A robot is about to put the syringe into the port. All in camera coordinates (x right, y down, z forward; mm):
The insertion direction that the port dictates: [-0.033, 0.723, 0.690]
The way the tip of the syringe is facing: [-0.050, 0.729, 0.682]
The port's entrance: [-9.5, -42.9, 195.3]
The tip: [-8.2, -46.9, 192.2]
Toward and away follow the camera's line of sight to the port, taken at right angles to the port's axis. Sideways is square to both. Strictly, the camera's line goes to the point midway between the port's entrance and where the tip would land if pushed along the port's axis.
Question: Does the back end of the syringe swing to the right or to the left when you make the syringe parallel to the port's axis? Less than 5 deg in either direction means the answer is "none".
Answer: none

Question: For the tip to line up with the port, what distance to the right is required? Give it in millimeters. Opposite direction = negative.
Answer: -1.2

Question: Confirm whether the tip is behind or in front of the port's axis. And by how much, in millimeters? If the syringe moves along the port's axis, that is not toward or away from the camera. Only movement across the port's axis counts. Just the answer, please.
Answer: Behind, 0.5 mm
